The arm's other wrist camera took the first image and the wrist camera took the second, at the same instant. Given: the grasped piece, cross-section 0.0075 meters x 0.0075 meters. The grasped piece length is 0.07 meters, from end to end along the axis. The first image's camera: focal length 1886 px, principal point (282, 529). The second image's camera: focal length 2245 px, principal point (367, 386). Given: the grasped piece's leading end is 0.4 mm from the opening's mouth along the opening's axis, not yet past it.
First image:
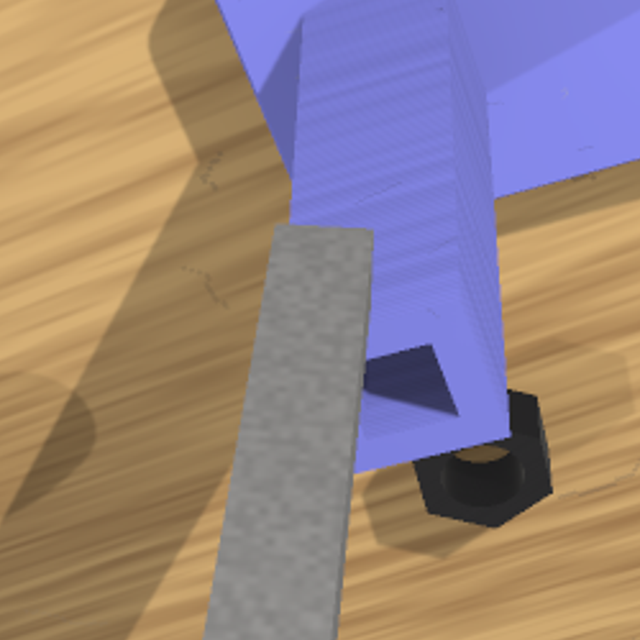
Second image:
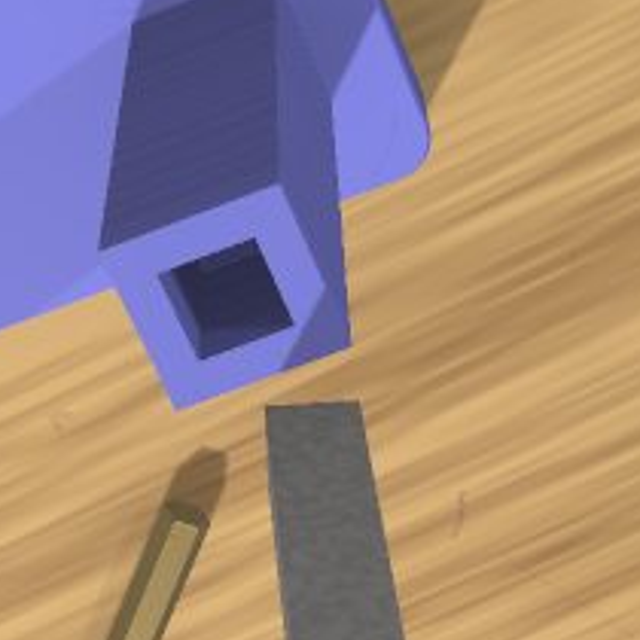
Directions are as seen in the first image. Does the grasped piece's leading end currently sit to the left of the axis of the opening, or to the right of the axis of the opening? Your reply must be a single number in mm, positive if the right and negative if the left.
-6.1

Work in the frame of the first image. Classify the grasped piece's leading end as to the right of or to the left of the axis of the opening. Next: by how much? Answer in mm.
left, 6.1 mm

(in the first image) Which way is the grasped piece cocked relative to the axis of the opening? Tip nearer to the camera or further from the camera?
further

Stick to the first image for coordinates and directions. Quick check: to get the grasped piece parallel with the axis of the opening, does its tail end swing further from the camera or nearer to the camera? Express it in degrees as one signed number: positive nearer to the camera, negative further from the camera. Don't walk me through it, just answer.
-2

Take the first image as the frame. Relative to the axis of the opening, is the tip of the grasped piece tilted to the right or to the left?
right

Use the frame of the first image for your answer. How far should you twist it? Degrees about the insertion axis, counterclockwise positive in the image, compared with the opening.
+20

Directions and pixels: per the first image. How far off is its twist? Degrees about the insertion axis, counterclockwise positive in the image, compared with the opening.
-20

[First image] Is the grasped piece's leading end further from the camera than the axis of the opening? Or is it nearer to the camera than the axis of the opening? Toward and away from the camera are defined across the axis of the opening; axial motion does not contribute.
nearer

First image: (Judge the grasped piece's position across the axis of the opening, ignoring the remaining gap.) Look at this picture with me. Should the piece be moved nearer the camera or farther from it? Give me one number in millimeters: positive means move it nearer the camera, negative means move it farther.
-12.8 mm

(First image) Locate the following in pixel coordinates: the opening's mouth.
(398, 392)

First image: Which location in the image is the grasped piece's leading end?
(323, 267)

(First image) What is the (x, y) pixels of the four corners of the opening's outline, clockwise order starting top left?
(334, 368), (431, 343), (459, 417), (366, 439)

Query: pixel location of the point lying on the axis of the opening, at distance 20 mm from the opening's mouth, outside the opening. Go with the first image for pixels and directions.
(398, 566)

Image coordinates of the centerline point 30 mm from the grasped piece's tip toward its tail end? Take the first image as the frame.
(287, 529)

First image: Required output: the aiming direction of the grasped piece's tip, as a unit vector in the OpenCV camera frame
[0.09, -0.67, 0.73]

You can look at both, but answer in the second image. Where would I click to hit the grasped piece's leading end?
(313, 443)

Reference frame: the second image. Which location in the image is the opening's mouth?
(226, 300)

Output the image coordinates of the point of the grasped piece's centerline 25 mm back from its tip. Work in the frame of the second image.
(340, 626)

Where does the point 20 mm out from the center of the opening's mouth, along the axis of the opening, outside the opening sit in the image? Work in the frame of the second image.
(222, 425)

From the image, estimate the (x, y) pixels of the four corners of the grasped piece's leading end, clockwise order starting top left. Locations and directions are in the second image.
(264, 406), (359, 399), (361, 480), (268, 487)

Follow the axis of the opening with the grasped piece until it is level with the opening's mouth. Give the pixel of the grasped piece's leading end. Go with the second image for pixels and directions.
(313, 441)

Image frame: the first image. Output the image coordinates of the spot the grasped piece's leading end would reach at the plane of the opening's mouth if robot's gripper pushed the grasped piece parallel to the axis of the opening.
(323, 263)

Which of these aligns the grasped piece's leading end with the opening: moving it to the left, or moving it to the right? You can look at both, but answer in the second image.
left

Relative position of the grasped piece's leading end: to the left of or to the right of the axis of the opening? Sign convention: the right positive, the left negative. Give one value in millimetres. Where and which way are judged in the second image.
6.7
